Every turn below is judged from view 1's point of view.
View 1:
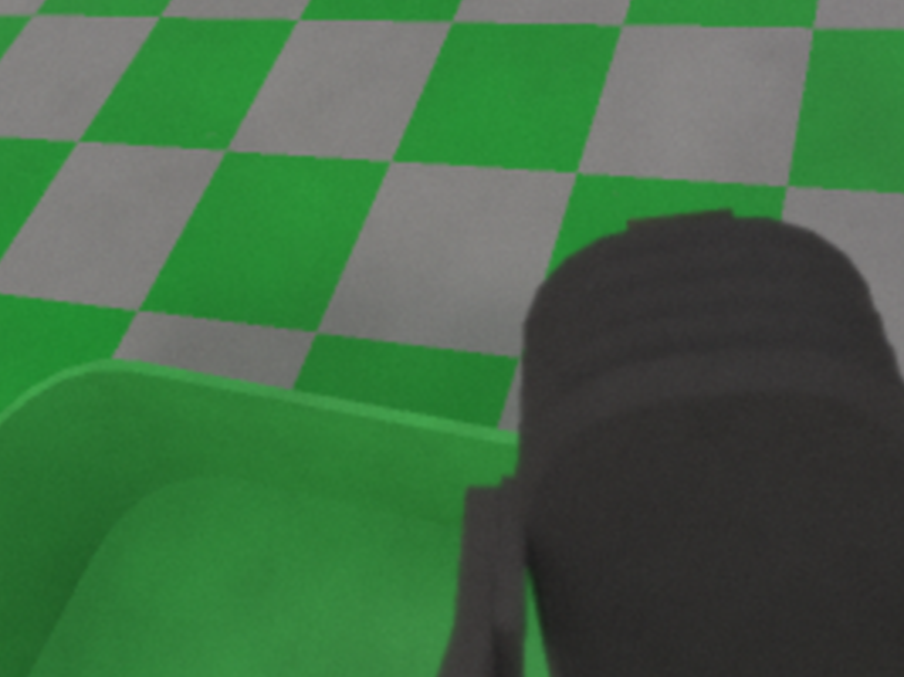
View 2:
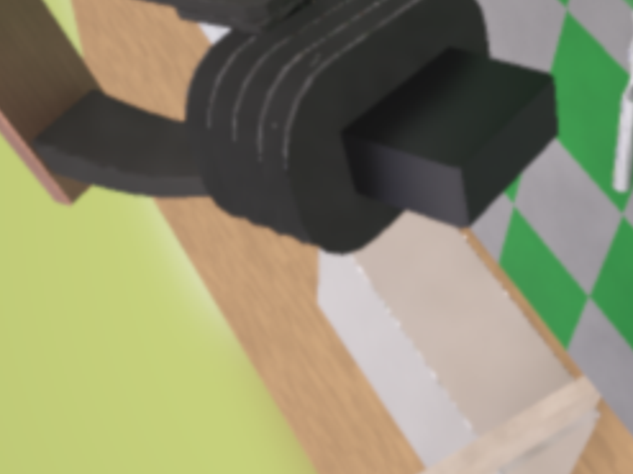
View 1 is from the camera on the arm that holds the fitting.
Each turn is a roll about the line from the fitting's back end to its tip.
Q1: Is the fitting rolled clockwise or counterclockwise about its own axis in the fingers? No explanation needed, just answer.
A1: Counterclockwise

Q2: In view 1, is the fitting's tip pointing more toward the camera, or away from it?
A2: Away
